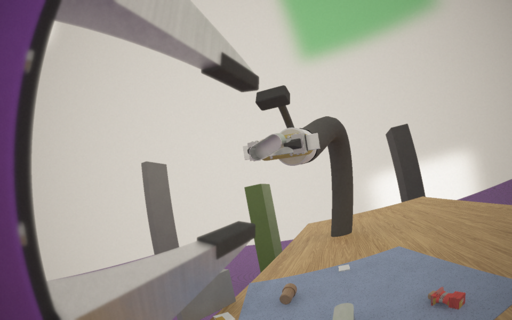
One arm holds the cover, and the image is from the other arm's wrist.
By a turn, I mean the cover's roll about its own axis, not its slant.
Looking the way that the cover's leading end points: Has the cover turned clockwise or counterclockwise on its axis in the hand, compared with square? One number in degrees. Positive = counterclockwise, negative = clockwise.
-19
